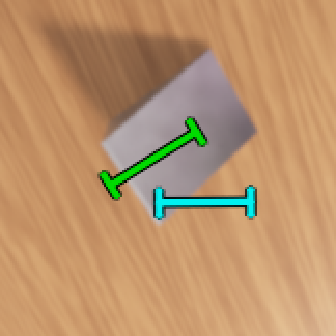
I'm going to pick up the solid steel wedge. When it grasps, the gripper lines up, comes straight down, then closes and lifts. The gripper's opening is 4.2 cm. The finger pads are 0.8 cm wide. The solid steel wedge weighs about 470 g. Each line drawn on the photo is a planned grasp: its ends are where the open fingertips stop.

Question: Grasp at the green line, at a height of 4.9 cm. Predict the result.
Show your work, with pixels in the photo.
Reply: Open fingertips: [110, 185] and [196, 131]
Way in: clear.
Between the pads: nothing. They close 0.3 cm short of it.
Answer: The fingers miss it, and close on air.
